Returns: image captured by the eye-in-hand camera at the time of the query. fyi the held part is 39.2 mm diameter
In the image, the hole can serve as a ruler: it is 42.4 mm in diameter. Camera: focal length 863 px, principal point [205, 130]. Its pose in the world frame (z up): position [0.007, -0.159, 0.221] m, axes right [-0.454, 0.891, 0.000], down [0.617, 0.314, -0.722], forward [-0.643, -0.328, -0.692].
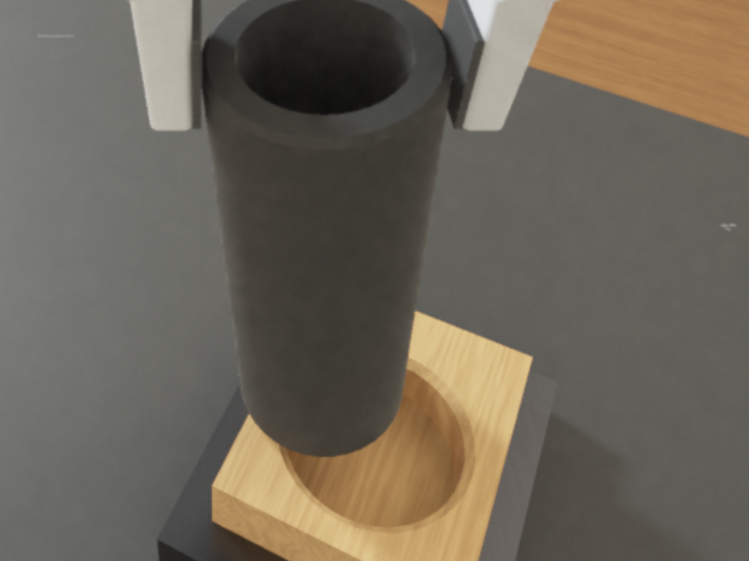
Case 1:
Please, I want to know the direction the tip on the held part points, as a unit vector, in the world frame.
[-0.08, 0.06, -1.00]
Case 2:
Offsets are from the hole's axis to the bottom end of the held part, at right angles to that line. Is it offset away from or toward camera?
Away
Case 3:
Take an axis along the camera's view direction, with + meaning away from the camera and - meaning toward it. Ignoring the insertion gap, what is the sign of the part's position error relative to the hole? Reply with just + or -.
+
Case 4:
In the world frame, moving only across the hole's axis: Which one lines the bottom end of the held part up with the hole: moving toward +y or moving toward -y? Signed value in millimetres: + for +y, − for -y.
+16.2
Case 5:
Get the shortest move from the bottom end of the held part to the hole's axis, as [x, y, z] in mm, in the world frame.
[4.9, 16.2, 0.0]
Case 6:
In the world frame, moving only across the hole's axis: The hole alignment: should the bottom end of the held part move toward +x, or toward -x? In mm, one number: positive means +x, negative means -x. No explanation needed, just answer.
+4.9
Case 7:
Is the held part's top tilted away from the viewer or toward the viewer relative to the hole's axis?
Toward
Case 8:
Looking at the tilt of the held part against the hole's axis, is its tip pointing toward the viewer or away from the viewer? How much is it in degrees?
Away, 4°
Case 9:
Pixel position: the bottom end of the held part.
[320, 377]
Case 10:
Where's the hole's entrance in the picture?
[374, 432]
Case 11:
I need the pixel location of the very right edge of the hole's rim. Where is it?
[465, 459]
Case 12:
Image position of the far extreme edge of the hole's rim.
[389, 357]
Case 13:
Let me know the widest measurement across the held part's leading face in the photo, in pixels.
163 px
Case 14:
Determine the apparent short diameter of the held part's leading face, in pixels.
147 px
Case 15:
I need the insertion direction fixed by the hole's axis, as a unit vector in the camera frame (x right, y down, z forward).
[0.00, 0.72, 0.69]
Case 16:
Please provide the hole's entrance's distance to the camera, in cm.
22.0 cm
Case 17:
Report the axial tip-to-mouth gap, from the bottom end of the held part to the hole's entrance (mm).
4.4 mm
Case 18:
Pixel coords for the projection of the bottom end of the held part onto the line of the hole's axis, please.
[377, 423]
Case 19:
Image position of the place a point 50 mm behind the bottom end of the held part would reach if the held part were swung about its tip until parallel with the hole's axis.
[343, 248]
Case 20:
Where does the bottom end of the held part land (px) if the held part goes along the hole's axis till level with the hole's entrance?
[318, 387]
